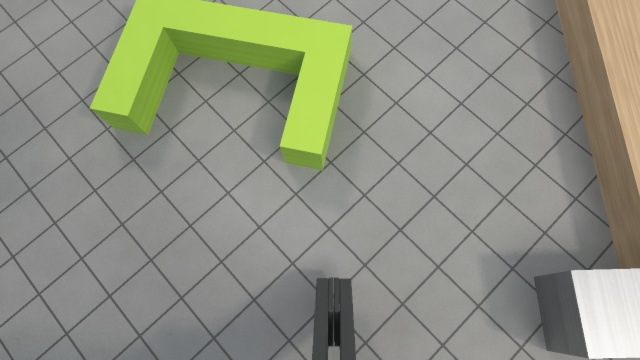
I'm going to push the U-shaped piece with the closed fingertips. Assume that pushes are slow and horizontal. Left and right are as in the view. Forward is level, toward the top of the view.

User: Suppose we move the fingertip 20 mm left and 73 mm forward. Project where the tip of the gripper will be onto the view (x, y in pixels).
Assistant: (289, 129)

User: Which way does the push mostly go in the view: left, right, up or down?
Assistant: up

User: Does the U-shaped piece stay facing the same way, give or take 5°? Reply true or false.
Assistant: false
